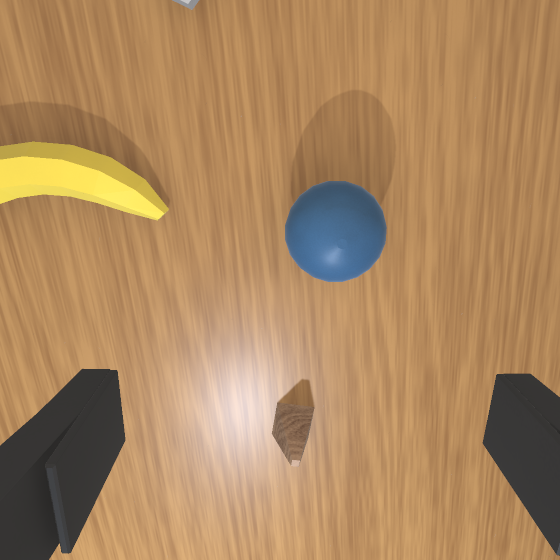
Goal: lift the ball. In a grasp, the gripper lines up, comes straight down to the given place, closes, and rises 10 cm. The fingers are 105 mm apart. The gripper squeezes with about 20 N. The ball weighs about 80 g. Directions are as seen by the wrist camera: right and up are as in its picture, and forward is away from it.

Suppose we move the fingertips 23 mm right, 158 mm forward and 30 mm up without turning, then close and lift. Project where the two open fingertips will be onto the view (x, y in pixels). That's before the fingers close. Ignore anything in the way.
(246, 289) and (408, 291)

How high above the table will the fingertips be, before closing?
38 mm

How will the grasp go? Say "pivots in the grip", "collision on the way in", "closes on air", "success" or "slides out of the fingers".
slides out of the fingers

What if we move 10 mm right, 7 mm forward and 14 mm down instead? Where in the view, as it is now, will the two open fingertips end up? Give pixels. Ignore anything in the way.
(164, 444) and (510, 447)

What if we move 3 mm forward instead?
(125, 403) and (484, 407)

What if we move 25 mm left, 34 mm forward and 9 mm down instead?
(86, 402) and (375, 405)

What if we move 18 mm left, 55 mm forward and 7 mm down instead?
(126, 384) and (382, 387)

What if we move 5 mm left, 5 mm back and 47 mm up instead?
(99, 238) and (479, 243)

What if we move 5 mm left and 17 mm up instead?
(104, 347) and (471, 351)

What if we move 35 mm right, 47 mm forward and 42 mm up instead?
(253, 264) and (519, 268)
